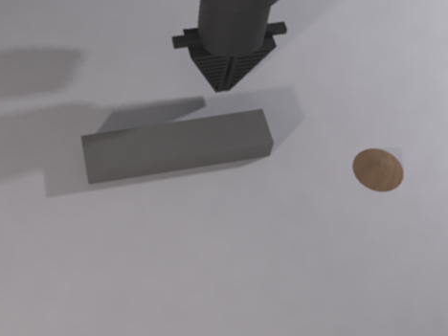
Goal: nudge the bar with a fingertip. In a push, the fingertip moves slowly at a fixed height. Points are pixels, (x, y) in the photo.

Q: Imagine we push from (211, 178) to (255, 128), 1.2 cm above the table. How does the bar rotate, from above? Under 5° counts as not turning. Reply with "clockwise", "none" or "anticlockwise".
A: anticlockwise
